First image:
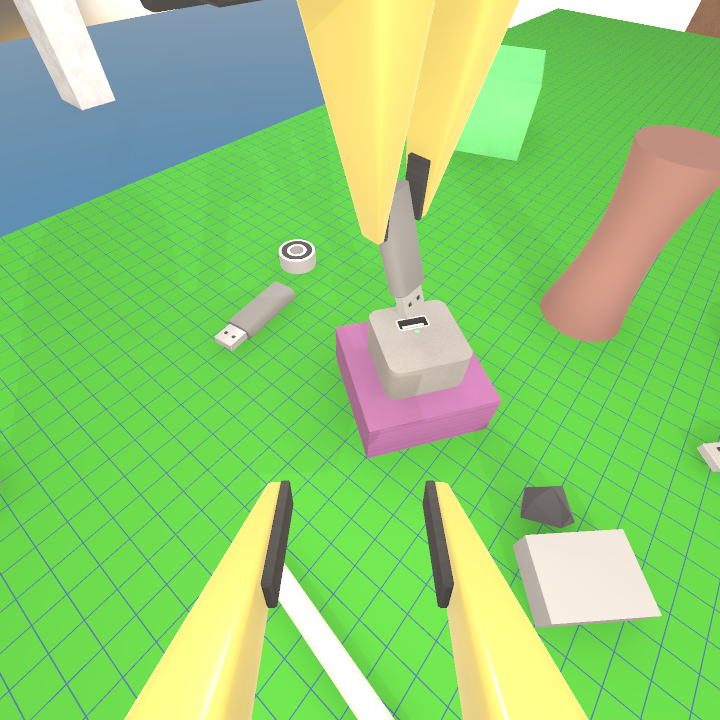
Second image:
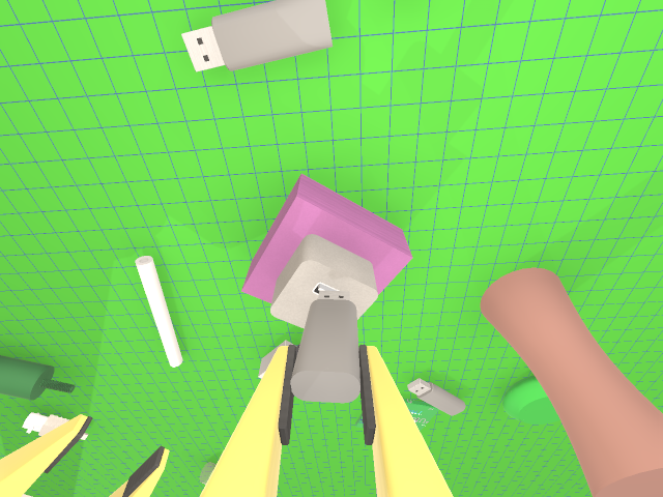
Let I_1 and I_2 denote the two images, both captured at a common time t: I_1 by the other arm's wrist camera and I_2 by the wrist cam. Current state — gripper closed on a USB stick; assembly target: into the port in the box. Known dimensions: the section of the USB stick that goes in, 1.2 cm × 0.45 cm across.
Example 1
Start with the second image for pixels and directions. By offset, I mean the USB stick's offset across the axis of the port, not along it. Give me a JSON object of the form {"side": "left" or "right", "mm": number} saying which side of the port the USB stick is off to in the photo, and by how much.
{"side": "right", "mm": 1.9}
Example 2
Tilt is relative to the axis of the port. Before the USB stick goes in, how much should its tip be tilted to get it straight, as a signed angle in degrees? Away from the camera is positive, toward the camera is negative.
-18°
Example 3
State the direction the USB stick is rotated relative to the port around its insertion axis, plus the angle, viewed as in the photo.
counterclockwise, 31°
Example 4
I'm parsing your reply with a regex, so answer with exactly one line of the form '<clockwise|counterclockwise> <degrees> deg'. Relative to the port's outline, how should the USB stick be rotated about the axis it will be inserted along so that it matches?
clockwise 31 deg
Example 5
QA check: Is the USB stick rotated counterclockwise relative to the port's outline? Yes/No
Yes
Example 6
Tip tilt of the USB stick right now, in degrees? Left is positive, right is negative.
-3°
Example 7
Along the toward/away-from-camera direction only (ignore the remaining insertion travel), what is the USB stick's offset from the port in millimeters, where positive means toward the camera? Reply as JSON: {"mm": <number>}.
{"mm": 2.5}
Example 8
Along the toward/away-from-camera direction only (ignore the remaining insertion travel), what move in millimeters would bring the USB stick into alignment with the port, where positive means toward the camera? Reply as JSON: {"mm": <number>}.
{"mm": -2.5}
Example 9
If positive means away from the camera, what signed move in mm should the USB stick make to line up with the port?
+2.5 mm
